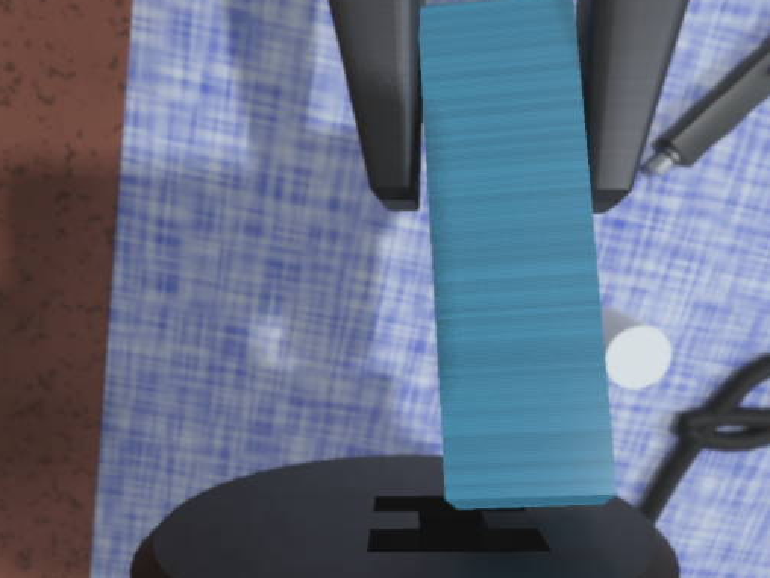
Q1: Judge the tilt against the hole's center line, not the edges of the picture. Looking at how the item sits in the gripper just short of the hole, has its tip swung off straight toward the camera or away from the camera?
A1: Its tip has swung 7° toward the camera.

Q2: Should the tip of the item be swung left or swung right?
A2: It should be swung left.

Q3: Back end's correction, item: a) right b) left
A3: a

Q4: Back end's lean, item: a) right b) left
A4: b

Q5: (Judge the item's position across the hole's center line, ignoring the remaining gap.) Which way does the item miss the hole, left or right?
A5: right

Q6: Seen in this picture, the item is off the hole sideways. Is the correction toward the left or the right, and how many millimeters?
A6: Toward the left, 7.8 mm

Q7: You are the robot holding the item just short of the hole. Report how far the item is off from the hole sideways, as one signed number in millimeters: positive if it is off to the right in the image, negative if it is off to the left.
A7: +7.8 mm

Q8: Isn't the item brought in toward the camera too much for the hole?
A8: No

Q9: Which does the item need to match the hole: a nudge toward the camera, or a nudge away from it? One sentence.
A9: It needs a nudge toward the camera.

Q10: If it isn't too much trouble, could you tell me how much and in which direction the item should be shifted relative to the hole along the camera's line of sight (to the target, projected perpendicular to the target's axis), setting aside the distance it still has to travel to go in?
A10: 2.1 mm toward the camera
